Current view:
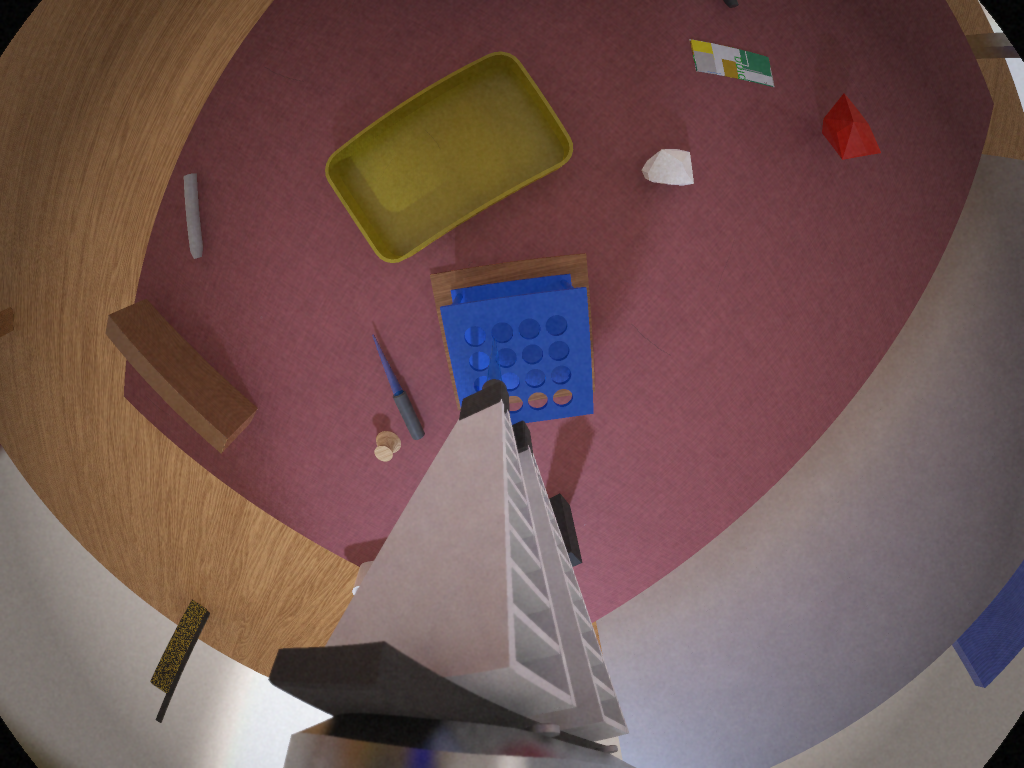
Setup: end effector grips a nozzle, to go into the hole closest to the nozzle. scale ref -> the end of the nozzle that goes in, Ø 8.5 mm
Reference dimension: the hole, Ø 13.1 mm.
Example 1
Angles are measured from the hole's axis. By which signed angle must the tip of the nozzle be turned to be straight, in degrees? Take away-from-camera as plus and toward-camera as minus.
+8°
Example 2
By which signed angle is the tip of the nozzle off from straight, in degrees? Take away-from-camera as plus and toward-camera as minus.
-8°
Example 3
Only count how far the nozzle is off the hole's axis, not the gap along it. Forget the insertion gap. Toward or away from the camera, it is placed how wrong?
Too far away from the camera
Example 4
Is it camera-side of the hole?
No.
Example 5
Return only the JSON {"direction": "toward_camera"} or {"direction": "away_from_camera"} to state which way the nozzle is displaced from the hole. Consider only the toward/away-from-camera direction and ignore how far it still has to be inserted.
{"direction": "away_from_camera"}
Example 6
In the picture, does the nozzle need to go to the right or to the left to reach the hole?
It needs to go to the right.
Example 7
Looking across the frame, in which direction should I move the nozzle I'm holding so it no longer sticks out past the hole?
To the right.
